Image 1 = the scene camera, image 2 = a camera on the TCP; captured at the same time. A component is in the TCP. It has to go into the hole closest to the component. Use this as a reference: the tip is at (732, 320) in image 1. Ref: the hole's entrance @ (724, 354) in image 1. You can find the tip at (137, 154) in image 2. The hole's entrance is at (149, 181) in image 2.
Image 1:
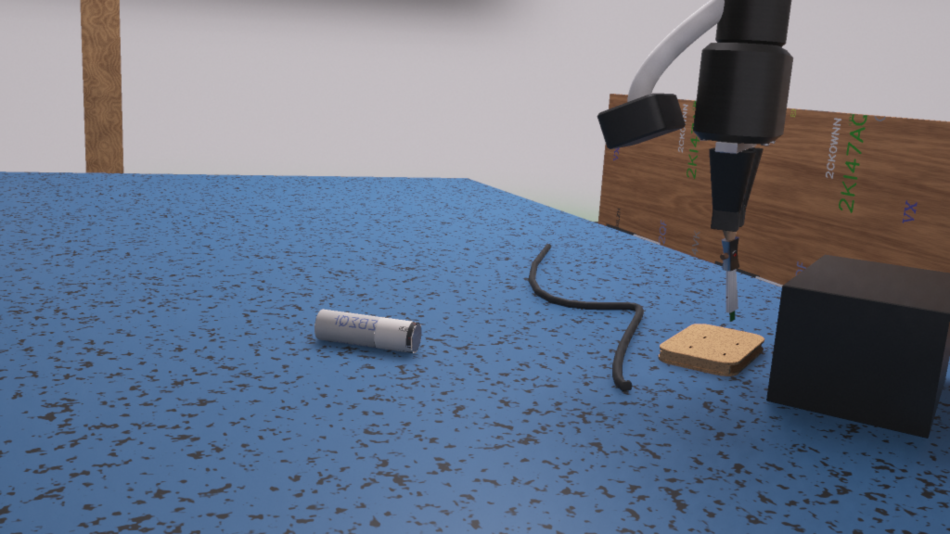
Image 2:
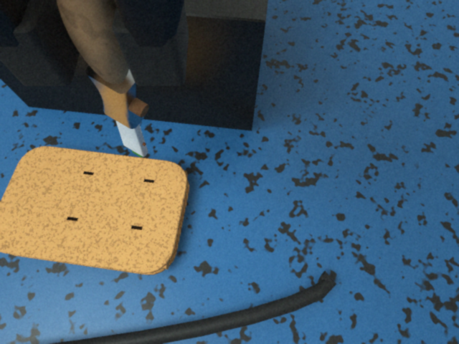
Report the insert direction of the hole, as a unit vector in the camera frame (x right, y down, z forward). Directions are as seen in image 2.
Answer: [0.00, 0.40, 0.92]

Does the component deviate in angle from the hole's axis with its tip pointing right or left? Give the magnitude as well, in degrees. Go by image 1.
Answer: 8° right

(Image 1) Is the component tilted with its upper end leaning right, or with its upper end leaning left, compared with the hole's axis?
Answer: left

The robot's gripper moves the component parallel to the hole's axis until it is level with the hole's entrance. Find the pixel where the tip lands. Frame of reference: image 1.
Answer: (727, 355)

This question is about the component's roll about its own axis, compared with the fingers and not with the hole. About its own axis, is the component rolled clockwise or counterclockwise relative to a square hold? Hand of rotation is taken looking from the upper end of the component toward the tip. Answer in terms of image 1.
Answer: clockwise

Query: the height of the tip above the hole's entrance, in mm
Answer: 24

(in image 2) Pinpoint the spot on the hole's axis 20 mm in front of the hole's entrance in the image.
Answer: (137, 163)

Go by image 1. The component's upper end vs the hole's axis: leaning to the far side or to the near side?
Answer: near side

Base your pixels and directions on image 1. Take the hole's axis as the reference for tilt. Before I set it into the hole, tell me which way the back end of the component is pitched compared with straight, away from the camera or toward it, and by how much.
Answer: Toward the camera by 9°

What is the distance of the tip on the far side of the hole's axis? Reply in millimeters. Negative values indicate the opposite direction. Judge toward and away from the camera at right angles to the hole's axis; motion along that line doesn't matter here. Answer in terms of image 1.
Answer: -1

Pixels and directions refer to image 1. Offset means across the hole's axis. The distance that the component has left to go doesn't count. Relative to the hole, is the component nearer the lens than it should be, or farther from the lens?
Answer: Nearer

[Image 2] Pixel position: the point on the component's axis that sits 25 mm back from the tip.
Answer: (129, 129)

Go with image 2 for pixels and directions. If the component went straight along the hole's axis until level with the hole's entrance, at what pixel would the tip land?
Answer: (151, 176)

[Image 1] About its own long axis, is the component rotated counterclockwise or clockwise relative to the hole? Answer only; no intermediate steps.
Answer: clockwise

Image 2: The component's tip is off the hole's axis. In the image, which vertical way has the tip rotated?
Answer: Up

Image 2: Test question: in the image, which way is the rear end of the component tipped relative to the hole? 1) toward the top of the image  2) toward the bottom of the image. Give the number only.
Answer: 2
